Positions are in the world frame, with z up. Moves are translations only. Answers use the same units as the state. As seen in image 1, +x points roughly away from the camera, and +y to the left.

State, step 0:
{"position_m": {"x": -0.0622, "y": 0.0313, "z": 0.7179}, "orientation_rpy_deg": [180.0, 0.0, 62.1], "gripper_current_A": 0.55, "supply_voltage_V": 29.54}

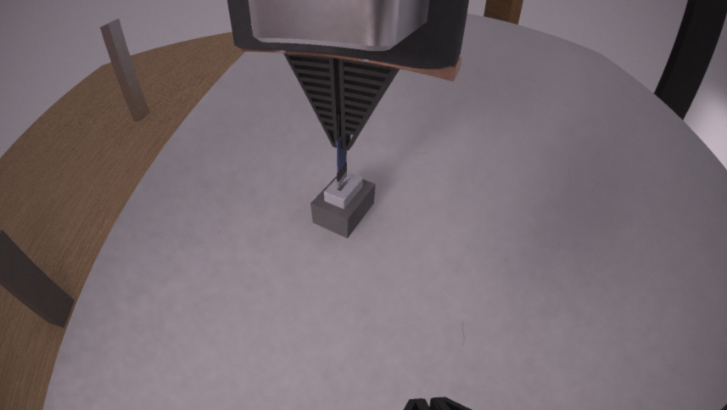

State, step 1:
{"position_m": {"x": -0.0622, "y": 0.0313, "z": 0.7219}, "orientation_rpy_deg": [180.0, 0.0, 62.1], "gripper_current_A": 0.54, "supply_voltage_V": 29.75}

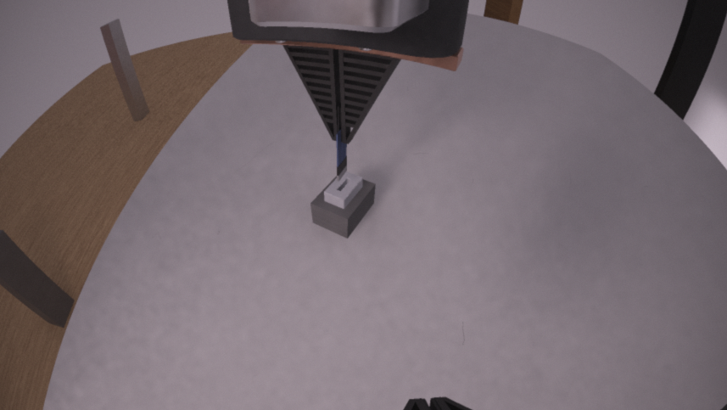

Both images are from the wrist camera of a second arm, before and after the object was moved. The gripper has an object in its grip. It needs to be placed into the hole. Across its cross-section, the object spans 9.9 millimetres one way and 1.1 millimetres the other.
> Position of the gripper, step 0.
{"x": -0.0622, "y": 0.0313, "z": 0.7179}
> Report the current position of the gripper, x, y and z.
{"x": -0.0622, "y": 0.0313, "z": 0.7219}
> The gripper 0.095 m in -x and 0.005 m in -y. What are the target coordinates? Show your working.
Now at {"x": -0.0622, "y": 0.0313, "z": 0.7219}
Move by {"x": -0.0950, "y": -0.0050, "z": 0.0000}
x: -0.0622 - 0.0950 = -0.1572
y: 0.0313 - 0.0050 = 0.0263
z: 0.7219 + 0.0000 = 0.7219
Final answer: {"x": -0.1572, "y": 0.0263, "z": 0.7219}
